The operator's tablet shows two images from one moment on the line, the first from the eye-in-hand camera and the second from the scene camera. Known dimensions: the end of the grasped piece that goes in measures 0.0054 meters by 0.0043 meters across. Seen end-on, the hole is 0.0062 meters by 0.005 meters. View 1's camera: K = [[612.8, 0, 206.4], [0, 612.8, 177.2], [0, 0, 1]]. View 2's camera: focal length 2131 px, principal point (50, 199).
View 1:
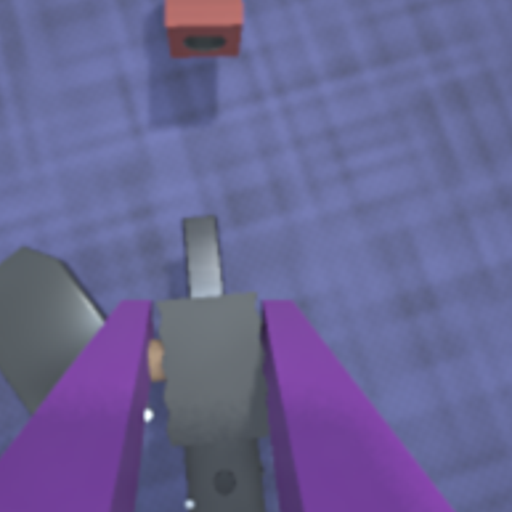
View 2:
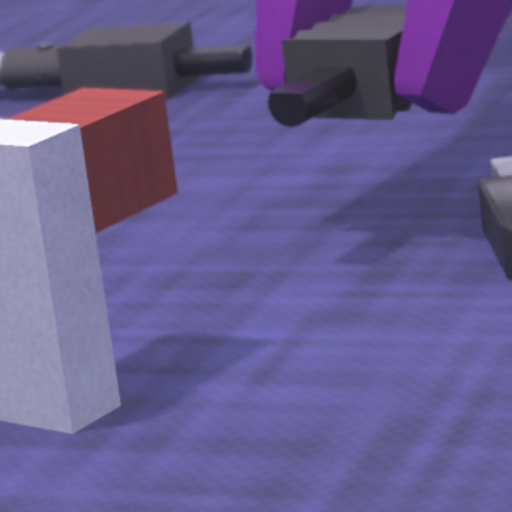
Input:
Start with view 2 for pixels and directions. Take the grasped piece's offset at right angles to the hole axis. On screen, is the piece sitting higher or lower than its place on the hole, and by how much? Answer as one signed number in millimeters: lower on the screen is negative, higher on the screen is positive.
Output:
-3.8 mm
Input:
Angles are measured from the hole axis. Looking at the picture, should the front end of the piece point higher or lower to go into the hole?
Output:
higher
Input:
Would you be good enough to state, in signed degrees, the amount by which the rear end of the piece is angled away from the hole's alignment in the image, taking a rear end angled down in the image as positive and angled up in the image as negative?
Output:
-2°
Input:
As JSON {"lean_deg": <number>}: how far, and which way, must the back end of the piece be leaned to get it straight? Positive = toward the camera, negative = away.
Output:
{"lean_deg": 4}
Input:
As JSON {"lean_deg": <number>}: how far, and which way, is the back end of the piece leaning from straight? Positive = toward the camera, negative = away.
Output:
{"lean_deg": -4}
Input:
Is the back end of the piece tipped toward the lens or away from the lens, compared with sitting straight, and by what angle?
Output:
Away from the lens, 4°
